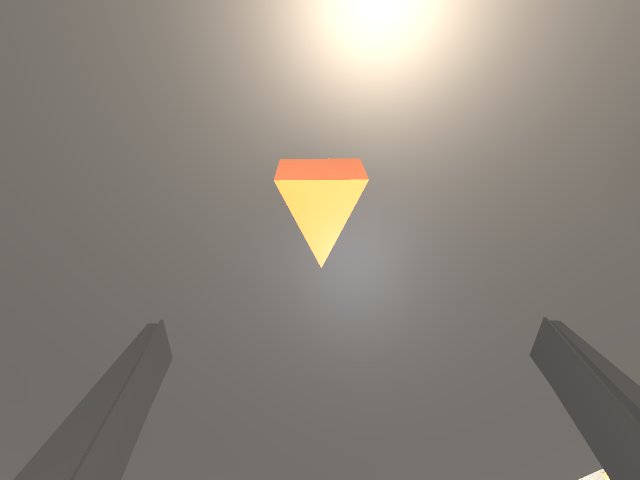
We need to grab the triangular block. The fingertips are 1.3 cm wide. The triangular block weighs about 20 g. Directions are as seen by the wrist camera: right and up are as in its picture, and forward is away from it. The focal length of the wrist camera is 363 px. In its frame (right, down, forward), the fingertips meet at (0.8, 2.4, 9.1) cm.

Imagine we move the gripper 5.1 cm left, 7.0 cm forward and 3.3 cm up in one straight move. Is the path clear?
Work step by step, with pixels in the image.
Path of the gripper's tip: (353, 337) to (223, 221)
Height above the table: 9.7 cm to 1.9 cm
After 7.9 cm, a finger hits the triangular block at (347, 217).
Answer: No
